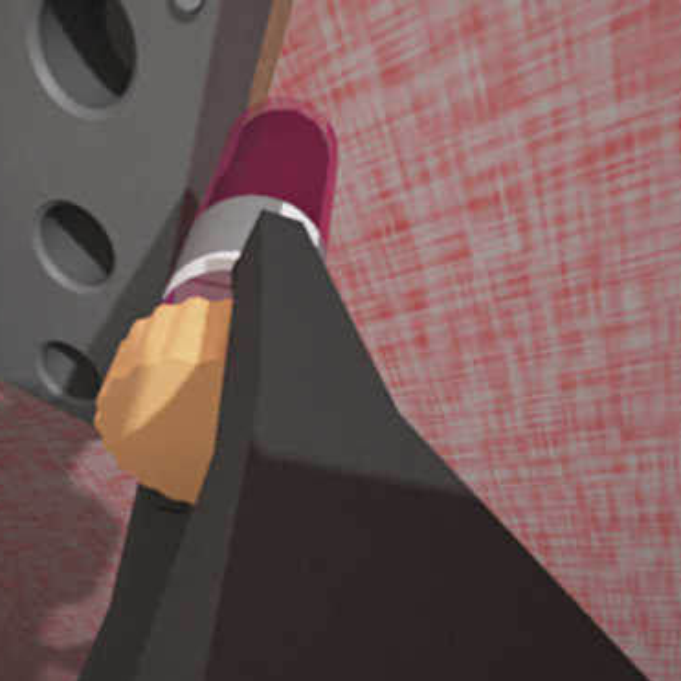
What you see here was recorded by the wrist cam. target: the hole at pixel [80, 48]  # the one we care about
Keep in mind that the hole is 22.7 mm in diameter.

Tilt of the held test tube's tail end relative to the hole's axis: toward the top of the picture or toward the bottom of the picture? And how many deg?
Down, 6°
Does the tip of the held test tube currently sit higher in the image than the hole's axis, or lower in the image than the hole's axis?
Lower
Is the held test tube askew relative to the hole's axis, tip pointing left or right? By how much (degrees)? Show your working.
Tip at (280, 156)
50 mm back along its center line: (231, 348)
If it were straight, that would be at (147, 296)
The difference has a component of 82.6 px right
At about 7.79 px/mm, that's 82.6 / 7.79 = 10.6 mm
Its tail end leans asin(10.6 / 50) = 12° that way, so its tip points left
Answer: Left, 12°
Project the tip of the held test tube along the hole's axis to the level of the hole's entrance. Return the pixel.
(303, 132)
